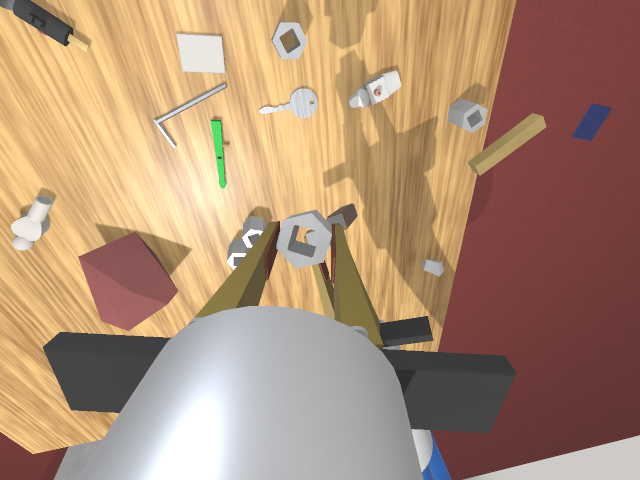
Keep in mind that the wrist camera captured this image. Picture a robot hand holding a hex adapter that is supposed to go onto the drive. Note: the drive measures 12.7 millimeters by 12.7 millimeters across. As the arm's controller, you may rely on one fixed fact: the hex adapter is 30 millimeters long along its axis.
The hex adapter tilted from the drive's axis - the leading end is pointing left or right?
Left
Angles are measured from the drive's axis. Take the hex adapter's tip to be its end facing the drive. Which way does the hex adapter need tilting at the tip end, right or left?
Right
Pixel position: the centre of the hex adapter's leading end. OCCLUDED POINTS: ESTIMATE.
[309, 232]
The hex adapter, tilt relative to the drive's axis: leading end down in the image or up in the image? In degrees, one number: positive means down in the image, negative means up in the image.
4
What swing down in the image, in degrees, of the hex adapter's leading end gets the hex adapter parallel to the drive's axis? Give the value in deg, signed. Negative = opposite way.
-4
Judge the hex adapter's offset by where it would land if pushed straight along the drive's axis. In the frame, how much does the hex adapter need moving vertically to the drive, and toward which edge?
7.8 mm, toward the bottom edge
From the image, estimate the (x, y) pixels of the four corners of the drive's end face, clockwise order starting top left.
[305, 234], [323, 228], [330, 247], [311, 252]
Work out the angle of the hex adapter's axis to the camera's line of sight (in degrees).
9
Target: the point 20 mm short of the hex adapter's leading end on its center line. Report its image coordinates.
[305, 238]
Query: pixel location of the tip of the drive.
[317, 240]
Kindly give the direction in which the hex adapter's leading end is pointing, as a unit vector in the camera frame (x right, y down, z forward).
[0.06, -0.16, 0.99]
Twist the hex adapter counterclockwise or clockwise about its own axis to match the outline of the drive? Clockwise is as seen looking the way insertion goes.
Counterclockwise
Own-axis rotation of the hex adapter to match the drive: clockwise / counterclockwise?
Counterclockwise
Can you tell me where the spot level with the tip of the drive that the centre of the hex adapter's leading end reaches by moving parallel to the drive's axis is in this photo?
[315, 228]
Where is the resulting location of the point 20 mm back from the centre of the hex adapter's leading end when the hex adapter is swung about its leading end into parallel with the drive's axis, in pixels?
[299, 240]
